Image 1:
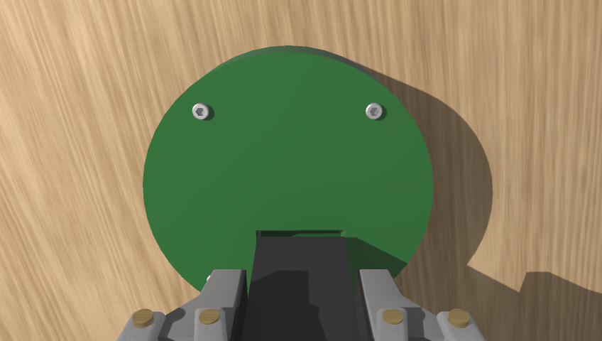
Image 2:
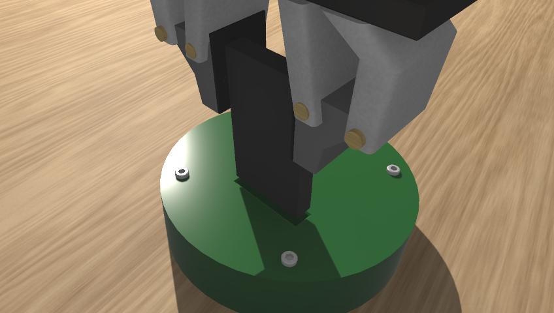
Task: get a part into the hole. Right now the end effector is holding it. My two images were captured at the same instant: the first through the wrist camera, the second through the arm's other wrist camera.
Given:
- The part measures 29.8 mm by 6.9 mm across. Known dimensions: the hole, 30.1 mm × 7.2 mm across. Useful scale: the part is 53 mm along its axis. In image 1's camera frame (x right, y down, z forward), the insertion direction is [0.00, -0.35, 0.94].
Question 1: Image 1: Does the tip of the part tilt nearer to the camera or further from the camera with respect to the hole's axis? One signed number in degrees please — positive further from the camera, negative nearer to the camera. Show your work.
If it were straight, the part would be seen about 29° from end-on
It's seen about 35° from end-on
Its tail end leans 35 - 29 = 6° further from the camera, so its tip points nearer to the camera
Answer: -6
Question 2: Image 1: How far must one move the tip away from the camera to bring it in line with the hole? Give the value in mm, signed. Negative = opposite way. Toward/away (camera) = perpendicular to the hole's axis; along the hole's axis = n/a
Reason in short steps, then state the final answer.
Image 1: tip at [301, 244], hole at [300, 240]
Image 2: tip at [272, 191], hole at [271, 197]
Let g be the gap along the axis, d the offset away from image 1's camera, and s the offset to the right in image 1
s ≈ 0.1 mm
In image 1 it looks 1.3 mm out along the axis: 0.48 g + 0.87 d = 1.3
In image 2 it looks 2.1 mm out along the axis: 0.71 g - 0.54 d - 0.46 s = 2.1
Solving: g = 2.9 mm, d = -0.1 mm
Answer: 0.1
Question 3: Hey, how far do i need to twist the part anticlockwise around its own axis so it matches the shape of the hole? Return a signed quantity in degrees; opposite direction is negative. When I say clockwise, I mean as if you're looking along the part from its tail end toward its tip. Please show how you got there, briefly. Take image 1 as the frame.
Across its tip, its midline runs from [257, 244] to [344, 244]
Matched to the hole, that would run from [257, 244] to [344, 244]
So it's rolled about 0°
Answer: 0
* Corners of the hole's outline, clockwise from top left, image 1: [257, 231], [343, 231], [343, 249], [258, 249]
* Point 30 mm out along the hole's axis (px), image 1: [301, 291]
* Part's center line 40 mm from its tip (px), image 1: [301, 331]
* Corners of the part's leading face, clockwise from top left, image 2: [236, 175], [250, 166], [310, 208], [296, 219]
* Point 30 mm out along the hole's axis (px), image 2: [276, 129]
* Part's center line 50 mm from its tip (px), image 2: [270, 69]
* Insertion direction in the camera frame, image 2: [-0.07, 0.77, 0.63]
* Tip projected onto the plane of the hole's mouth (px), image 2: [271, 197]
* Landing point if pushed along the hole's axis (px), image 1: [300, 240]
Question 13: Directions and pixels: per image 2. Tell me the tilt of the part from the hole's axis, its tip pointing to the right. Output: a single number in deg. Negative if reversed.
4
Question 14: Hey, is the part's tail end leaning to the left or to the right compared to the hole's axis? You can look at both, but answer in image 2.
Left
